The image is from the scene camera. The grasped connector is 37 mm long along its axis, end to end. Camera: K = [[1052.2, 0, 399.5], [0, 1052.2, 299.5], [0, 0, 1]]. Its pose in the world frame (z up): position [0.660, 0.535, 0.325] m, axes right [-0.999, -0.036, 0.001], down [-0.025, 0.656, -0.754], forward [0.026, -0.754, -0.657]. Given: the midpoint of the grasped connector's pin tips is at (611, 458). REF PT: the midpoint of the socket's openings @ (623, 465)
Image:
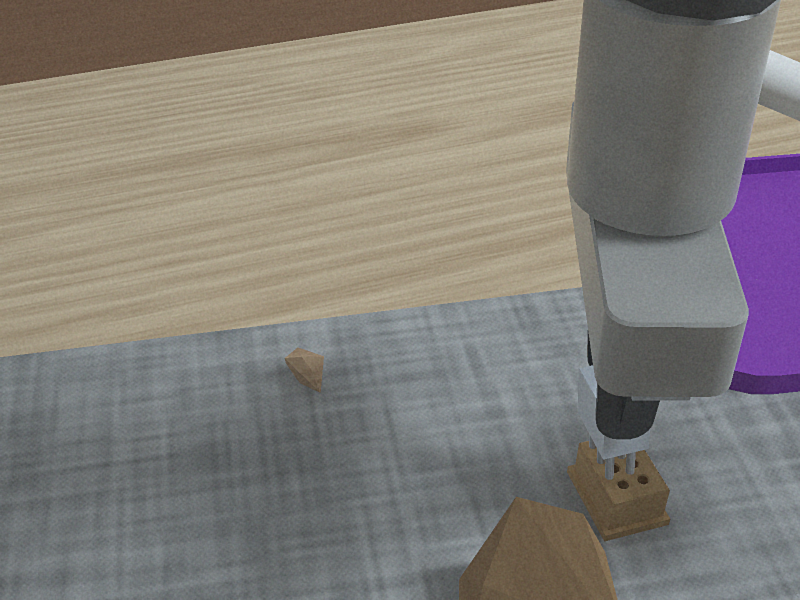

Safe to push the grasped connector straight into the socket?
Not yet. Tilt the grasped connector's back end 6° right, pivoting on its leading end. Turn it 4° counterclockwise, as seen from its back end. Shift the grasped connector 5 mm right and 4 mm away from the camera. Then push it straight in.
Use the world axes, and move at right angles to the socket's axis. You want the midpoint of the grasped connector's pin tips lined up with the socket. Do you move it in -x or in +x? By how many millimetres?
-x, 6 mm
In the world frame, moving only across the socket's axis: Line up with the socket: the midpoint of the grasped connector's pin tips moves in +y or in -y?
-y
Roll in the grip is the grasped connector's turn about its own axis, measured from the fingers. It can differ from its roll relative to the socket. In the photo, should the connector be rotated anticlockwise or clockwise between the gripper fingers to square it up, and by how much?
It should be rotated 15° clockwise between the fingers.
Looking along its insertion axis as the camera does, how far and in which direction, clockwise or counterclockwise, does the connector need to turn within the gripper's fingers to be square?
It needs to turn 15° clockwise in the fingers.
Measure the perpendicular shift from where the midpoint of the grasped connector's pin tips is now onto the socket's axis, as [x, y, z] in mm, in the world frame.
[-5.7, -2.1, 0.0]
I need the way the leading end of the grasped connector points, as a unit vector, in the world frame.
[-0.10, 0.05, -0.99]
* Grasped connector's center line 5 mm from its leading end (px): (611, 449)
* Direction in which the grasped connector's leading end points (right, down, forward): [0.09, 0.78, 0.61]
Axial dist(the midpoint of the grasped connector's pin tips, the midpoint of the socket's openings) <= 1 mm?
No
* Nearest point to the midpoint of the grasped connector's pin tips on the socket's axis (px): (626, 454)
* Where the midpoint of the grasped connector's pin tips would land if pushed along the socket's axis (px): (609, 469)
